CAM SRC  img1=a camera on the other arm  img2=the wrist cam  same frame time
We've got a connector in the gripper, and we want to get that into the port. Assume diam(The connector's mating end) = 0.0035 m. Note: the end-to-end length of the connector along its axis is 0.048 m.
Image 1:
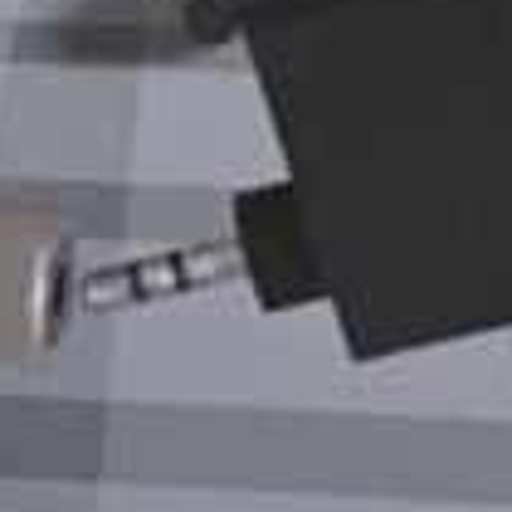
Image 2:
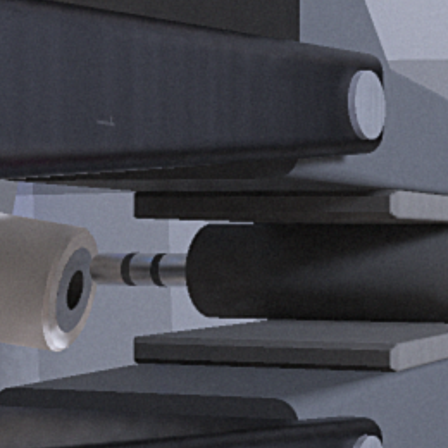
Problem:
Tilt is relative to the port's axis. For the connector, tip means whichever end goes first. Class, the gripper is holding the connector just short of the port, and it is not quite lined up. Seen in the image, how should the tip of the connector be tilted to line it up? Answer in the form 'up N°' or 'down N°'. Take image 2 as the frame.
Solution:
up 8°
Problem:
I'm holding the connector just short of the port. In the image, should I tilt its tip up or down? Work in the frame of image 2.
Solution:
Up
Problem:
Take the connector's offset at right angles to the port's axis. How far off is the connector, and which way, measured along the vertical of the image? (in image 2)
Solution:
3 mm toward the top
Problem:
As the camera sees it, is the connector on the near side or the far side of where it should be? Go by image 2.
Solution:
the far side
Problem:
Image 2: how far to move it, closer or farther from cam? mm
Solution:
closer, 1 mm
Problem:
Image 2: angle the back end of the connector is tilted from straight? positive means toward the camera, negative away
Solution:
+20°
